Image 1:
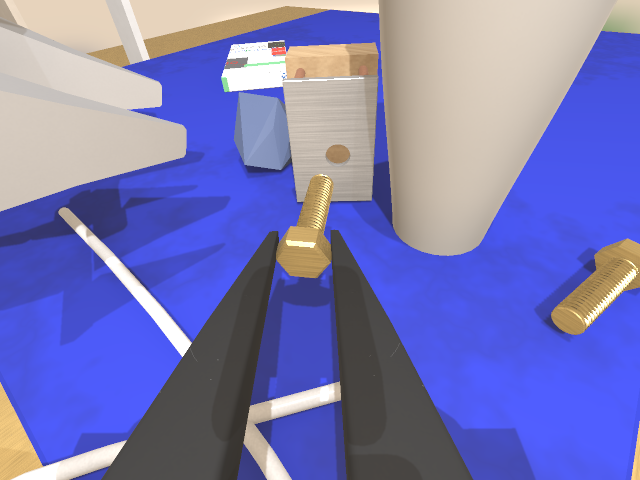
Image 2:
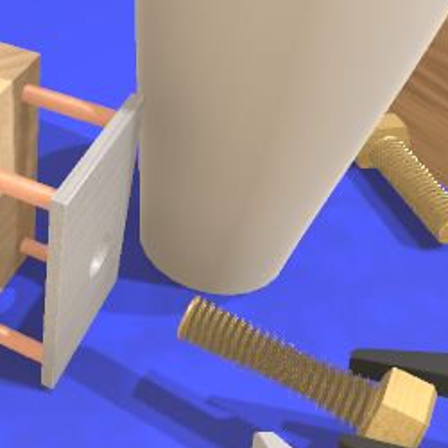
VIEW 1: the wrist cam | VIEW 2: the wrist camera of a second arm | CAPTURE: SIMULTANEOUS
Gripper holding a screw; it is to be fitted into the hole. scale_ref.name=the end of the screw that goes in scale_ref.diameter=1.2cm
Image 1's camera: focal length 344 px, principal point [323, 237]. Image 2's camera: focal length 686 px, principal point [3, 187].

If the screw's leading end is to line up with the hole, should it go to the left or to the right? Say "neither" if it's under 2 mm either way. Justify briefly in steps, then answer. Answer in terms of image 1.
Tip at [321, 184], hole at [337, 155]
Gap along the axis ≈ 26.7 mm
Pushed straight in, it lands at [324, 156]
Its miss has a component of 13.8 px to the left
Scale that way ≈ 1.86 px/mm
Offset = 13.8 / 1.86 = 7.4 mm
Answer: right
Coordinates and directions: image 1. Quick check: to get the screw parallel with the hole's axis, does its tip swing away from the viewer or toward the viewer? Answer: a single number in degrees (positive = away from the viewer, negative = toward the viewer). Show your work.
Tip at [321, 184]
50 mm back along its center line: [302, 257]
If it were straight, that would be at [316, 257]
The difference has a component of 0.8 px away from the viewer
At about 1.89 px/mm, that's 0.8 / 1.89 = 0.4 mm
Its rear end leans asin(0.4 / 50) = 0° that way
Answer: 0
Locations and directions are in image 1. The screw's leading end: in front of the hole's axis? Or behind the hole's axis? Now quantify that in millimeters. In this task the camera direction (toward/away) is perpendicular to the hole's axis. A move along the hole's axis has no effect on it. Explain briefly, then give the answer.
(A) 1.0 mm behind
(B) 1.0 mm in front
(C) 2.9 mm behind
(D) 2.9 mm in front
Image 1: tip at [321, 184], hole at [337, 155]
Image 2: tip at [186, 315], hole at [99, 255]
Let g be the gap along the axis, d the offset away from image 1's camera, and s the offset to the right in image 1
s ≈ -7.4 mm
In image 1 it looks 13.3 mm out along the axis: 0.48 g + 0.88 d + 0.04 s = 13.3
In image 2 it looks 25.0 mm out along the axis: 0.98 g + 0.15 d + 0.16 s = 25.0
Solving: g = 26.6 mm, d = 1.0 mm
Answer: A
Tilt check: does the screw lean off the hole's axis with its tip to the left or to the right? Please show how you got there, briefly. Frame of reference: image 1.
Tip at [321, 184]
50 mm back along its center line: [302, 257]
If it were straight, that would be at [316, 257]
The difference has a component of 13.5 px to the left
At about 2.67 px/mm, that's 13.5 / 2.67 = 5.1 mm
Its rear end leans asin(5.1 / 50) = 6° that way, so its tip points to the right
Answer: right
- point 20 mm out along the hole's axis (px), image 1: [337, 175]
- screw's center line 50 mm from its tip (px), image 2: [403, 425]
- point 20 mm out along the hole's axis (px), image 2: [171, 284]
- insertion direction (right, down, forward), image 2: [-0.87, -0.33, 0.38]
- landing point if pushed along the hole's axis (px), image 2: [87, 275]
